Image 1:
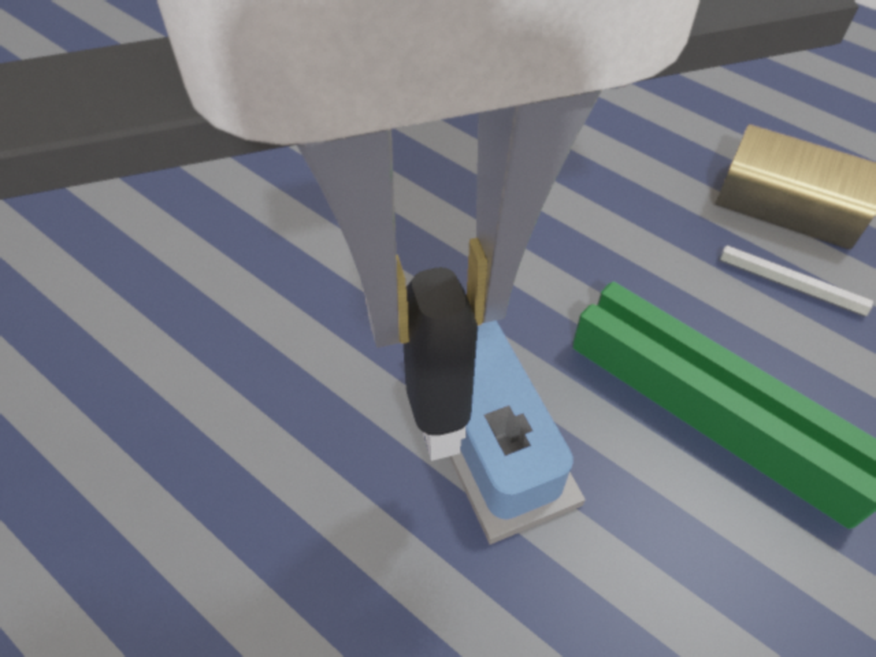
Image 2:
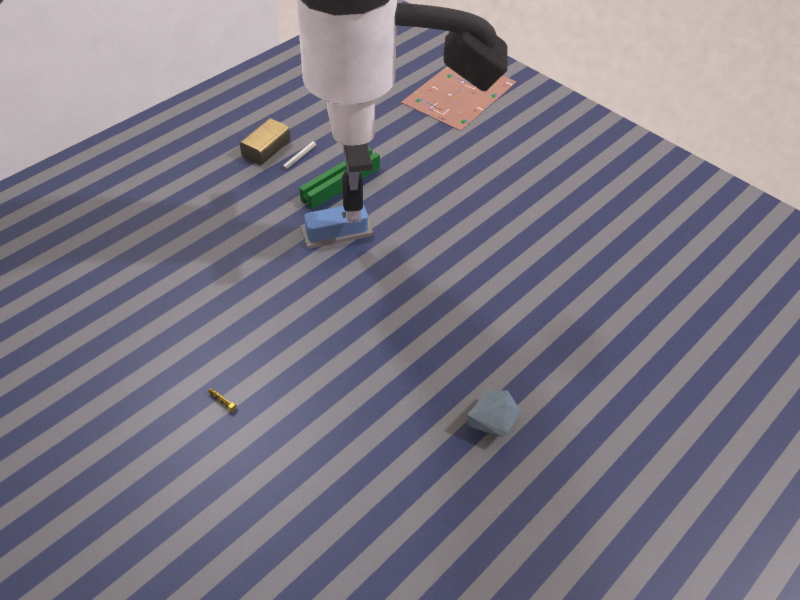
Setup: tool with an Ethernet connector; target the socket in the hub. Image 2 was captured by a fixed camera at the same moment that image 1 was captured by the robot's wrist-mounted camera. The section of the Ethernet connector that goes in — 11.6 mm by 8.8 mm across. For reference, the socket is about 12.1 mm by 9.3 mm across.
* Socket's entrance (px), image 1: (507, 430)
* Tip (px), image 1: (438, 434)
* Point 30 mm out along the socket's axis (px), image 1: (518, 362)
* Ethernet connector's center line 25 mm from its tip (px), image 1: (438, 376)
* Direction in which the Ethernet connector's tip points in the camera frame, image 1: [0.00, 0.57, 0.82]
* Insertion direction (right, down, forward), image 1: [0.00, 0.57, 0.82]
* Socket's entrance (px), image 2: (349, 213)
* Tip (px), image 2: (353, 219)
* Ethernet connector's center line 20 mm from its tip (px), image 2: (353, 202)
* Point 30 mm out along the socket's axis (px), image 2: (348, 187)
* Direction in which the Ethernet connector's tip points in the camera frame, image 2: [-0.03, 0.65, 0.76]
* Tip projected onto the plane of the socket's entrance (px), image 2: (353, 228)
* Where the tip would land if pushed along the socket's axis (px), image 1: (438, 453)
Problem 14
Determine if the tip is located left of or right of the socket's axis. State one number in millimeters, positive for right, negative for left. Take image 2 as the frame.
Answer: 3.5
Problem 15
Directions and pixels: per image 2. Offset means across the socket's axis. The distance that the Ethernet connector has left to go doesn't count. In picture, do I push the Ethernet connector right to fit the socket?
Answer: No
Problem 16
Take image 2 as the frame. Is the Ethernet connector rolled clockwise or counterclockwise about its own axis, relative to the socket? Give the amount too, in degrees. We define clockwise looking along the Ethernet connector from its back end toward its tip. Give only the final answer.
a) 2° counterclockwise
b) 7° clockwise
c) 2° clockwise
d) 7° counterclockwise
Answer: b
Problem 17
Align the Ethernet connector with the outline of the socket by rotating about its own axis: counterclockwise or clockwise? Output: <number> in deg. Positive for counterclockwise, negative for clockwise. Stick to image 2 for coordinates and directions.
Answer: 7
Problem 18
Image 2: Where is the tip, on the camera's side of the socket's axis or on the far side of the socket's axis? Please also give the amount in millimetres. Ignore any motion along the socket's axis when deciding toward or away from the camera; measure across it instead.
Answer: 17.2 mm to the camera's side
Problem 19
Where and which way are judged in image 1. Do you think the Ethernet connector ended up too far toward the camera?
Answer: Yes
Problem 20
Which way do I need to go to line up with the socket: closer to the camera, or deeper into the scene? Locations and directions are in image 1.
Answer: Deeper into the scene.
